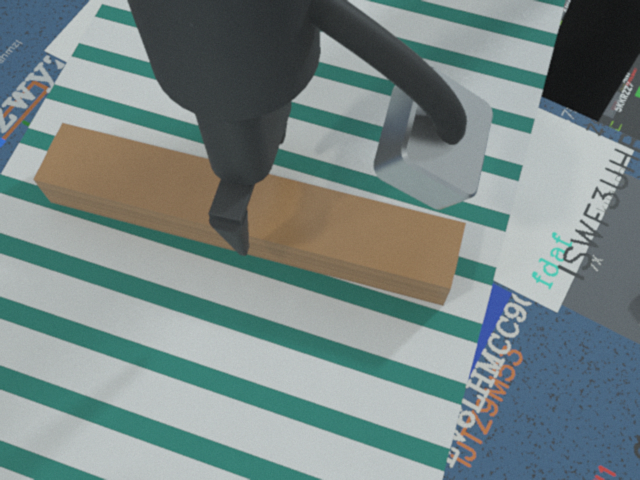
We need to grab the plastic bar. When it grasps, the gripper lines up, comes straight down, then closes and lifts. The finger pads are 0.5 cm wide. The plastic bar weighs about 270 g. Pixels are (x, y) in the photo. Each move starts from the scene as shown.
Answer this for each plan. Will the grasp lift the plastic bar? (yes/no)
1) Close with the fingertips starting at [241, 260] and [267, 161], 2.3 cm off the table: yes
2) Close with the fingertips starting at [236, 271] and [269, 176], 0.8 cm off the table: yes
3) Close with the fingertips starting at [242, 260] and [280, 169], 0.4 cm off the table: yes
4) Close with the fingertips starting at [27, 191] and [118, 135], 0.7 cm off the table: no
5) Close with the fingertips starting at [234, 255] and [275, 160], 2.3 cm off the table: yes
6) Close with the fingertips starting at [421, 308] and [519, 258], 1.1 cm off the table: no
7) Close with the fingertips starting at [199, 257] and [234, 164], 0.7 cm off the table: yes
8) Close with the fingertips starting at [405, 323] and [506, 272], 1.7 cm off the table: no
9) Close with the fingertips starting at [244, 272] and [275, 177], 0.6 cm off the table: yes
